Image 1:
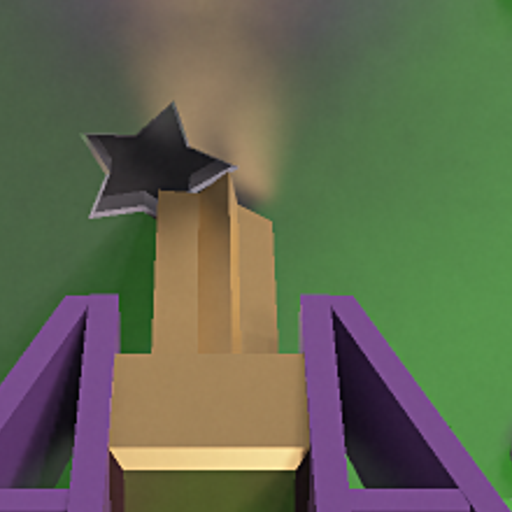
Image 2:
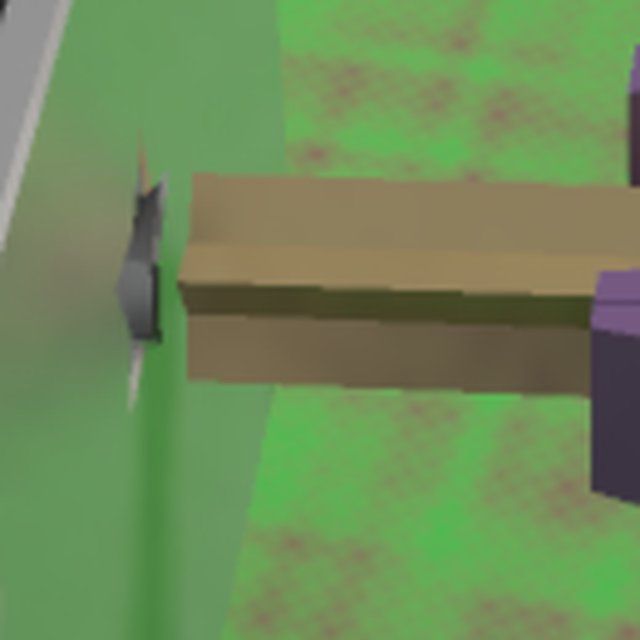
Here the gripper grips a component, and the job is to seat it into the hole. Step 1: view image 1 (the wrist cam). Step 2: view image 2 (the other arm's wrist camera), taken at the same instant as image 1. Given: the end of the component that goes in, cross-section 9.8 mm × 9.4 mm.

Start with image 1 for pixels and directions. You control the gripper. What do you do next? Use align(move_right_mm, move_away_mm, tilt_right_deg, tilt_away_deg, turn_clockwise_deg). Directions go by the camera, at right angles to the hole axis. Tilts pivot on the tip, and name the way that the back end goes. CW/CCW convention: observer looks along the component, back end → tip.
align(-4.7, -3.7, 0, 2, -4)
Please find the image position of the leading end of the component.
[209, 221]
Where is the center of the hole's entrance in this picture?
[153, 172]
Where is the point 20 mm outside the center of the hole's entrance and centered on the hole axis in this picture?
[147, 320]
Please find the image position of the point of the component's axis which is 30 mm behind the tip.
[209, 452]
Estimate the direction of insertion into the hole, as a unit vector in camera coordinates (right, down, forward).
[0.00, -0.45, 0.89]
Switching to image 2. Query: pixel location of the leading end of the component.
[196, 276]
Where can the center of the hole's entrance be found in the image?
[143, 271]
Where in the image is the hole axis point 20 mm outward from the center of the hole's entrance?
[570, 299]
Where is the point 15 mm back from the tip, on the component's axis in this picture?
[505, 287]
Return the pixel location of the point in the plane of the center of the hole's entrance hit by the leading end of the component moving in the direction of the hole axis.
[165, 274]
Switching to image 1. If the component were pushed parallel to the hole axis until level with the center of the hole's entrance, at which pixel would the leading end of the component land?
[209, 211]
